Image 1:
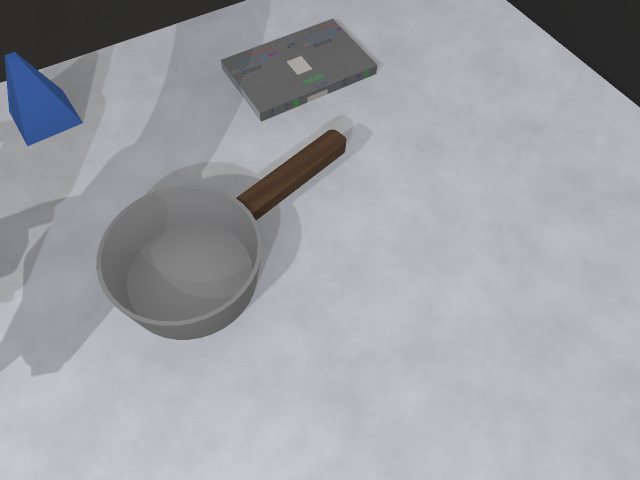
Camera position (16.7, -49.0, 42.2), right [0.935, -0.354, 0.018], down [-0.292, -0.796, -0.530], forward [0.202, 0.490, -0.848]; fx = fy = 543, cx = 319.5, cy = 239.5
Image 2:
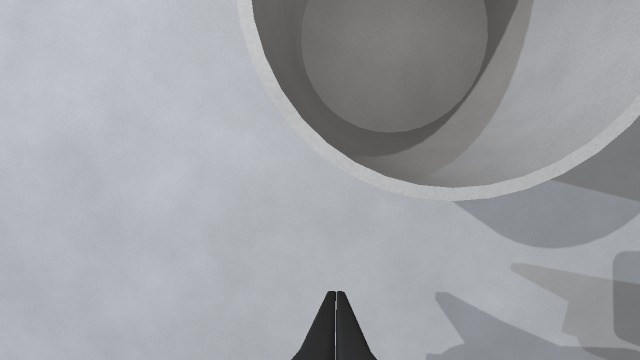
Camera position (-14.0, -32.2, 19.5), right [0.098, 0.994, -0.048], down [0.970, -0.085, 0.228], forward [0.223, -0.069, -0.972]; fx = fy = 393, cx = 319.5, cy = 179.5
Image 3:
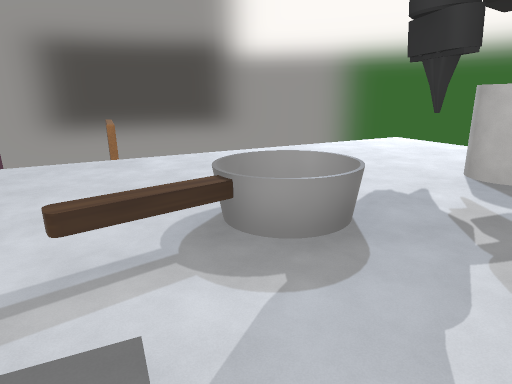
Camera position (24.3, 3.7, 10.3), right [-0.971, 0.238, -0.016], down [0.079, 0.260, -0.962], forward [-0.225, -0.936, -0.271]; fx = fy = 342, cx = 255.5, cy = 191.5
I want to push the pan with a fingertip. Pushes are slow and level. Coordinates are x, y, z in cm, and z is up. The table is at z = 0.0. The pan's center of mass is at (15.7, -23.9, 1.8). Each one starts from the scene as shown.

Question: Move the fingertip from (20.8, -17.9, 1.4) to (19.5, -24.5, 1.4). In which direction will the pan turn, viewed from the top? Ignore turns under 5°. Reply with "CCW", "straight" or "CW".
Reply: CW

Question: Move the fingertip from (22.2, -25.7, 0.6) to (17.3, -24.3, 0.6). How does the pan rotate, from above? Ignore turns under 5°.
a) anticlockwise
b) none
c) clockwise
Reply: b

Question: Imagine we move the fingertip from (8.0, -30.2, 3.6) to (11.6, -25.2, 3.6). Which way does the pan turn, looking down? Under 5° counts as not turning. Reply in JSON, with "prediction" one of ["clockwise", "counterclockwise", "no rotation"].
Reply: {"prediction": "clockwise"}

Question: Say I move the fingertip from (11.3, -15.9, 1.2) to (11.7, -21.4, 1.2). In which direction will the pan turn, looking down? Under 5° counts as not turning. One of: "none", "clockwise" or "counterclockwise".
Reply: counterclockwise

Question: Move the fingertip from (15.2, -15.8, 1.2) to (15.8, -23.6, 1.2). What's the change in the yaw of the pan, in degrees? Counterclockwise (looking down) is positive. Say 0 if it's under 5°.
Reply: 0
